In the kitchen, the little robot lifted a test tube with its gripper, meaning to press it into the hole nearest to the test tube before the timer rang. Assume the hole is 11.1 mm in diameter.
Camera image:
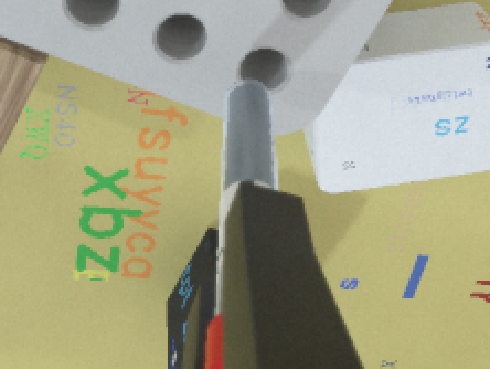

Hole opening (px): [264, 72]
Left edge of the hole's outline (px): [240, 77]
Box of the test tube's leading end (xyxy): [226, 78, 269, 116]
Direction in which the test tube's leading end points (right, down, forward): [0.00, -0.50, 0.87]
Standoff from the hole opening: 8 mm
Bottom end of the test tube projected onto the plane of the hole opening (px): [244, 80]
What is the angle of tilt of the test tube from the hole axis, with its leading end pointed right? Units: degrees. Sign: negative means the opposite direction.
+5
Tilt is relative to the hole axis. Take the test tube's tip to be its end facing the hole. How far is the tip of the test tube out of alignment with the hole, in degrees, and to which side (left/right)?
5 degrees, right
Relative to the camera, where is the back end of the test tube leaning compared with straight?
Toward the camera
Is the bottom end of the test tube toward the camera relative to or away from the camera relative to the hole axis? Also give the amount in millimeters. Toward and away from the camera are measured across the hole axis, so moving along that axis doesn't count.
Away, 1 mm
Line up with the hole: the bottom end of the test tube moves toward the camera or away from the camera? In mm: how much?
Toward, 1 mm
